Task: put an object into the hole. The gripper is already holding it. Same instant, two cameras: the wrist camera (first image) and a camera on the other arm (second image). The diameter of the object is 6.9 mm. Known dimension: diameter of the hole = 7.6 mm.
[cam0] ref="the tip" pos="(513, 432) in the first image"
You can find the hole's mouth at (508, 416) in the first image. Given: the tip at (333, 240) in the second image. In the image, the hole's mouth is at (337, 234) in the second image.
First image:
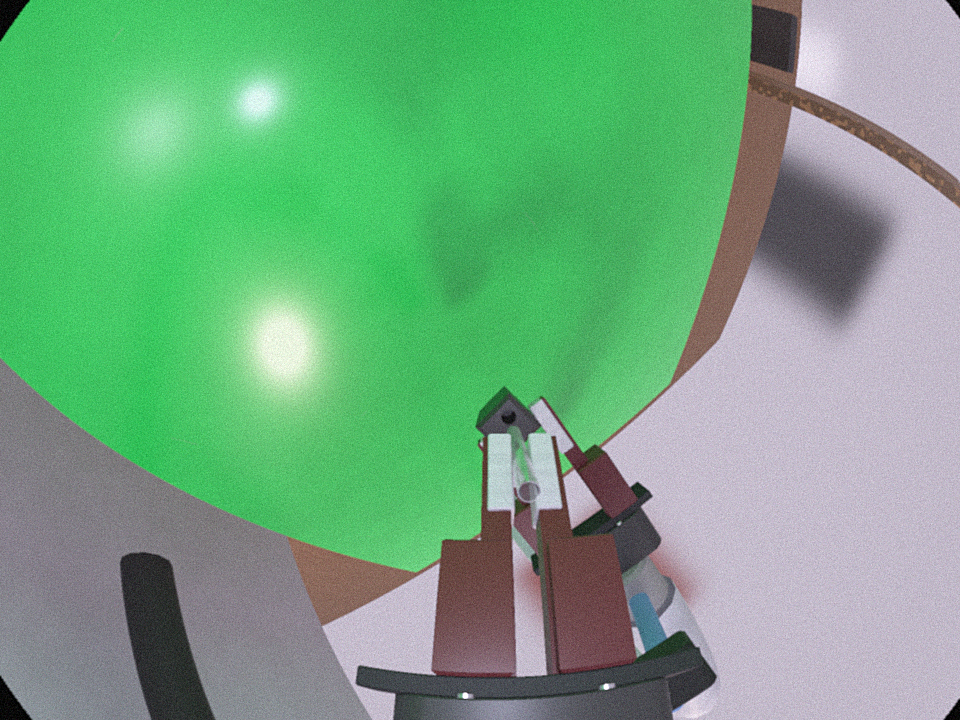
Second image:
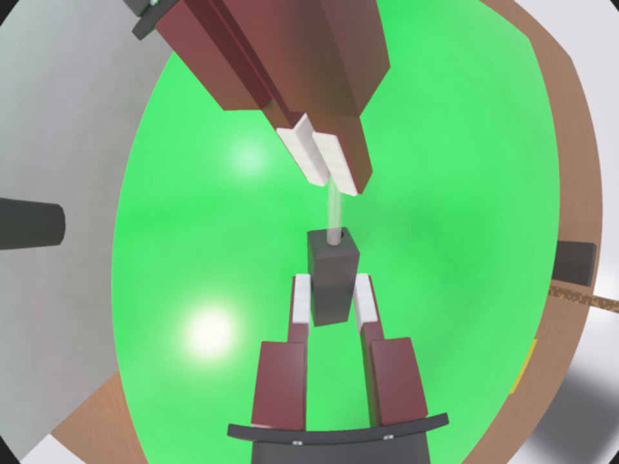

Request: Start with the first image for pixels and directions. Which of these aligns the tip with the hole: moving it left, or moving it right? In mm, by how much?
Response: 2.4 mm left
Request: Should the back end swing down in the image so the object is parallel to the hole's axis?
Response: no
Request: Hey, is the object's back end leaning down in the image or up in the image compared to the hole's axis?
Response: down
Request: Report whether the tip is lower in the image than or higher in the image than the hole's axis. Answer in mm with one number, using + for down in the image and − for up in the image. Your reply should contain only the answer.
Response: 7.7
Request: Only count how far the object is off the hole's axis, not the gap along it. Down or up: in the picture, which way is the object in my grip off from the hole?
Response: down
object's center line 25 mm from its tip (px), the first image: (516, 445)
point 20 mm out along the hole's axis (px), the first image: (510, 423)
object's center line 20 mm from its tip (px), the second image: (334, 208)
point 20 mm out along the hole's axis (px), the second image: (339, 202)
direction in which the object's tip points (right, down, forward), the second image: [0.02, 0.79, 0.61]
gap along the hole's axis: 1.2 mm
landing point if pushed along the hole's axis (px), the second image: (333, 242)
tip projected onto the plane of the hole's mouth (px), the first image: (513, 432)
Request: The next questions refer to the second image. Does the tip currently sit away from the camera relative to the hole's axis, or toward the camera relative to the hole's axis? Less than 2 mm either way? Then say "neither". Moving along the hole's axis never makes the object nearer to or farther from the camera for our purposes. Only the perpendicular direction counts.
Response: toward
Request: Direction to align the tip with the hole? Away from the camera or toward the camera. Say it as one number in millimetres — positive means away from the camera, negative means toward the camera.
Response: 7.9
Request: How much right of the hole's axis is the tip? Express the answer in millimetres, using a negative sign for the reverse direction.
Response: -1.6
